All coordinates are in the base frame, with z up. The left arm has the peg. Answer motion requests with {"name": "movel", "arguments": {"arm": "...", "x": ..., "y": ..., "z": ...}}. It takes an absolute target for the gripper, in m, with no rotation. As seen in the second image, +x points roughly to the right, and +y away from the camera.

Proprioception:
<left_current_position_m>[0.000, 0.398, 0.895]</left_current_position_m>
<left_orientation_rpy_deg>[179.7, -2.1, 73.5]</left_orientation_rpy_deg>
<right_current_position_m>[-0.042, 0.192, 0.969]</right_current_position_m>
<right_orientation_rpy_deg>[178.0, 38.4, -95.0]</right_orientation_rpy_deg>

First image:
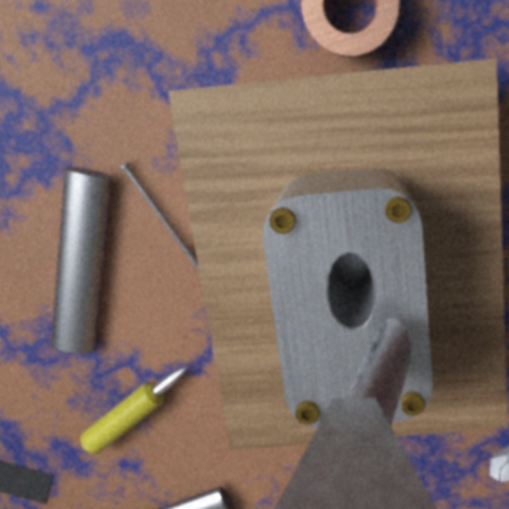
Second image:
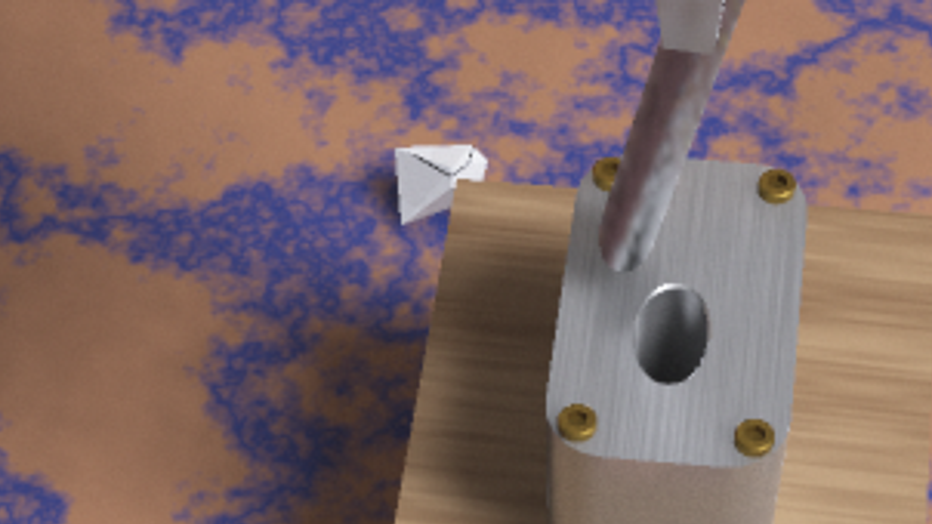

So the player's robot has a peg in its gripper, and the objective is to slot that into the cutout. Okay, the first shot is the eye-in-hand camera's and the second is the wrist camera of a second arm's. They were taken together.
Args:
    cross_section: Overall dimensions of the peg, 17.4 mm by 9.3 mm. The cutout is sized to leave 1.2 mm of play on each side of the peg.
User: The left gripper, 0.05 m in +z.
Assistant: {"name": "movel", "arguments": {"arm": "left", "x": 0.000, "y": 0.398, "z": 0.945}}
